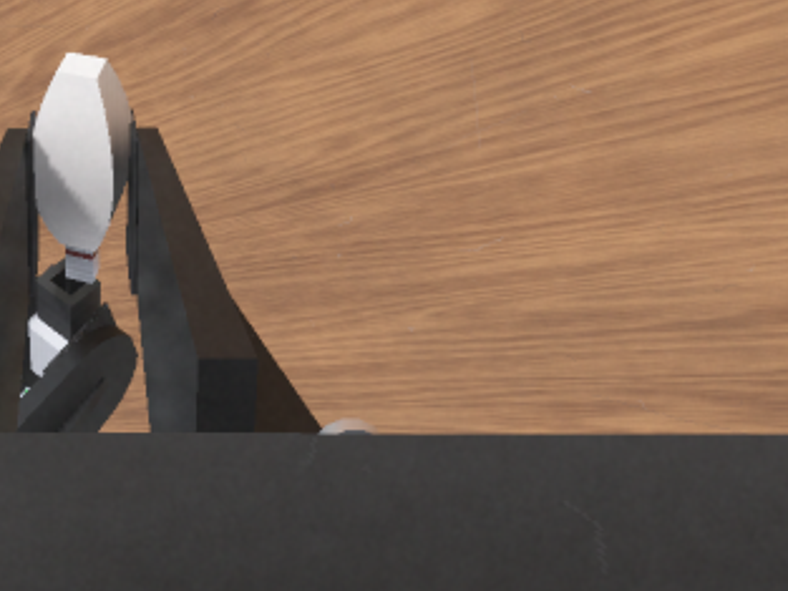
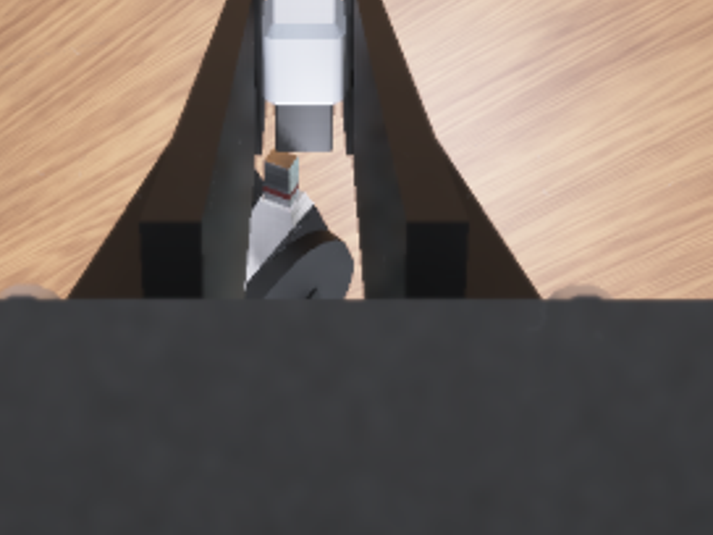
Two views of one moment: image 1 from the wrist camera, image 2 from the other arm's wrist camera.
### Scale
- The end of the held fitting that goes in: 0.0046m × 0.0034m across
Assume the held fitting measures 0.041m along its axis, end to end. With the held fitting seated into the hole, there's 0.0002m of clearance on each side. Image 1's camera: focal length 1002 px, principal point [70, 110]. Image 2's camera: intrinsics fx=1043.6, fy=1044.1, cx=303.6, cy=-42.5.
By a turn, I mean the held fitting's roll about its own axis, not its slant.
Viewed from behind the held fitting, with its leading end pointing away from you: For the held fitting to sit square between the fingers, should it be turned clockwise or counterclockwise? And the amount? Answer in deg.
18° counterclockwise
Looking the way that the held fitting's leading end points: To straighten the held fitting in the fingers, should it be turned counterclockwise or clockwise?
counterclockwise
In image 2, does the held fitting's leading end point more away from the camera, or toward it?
toward
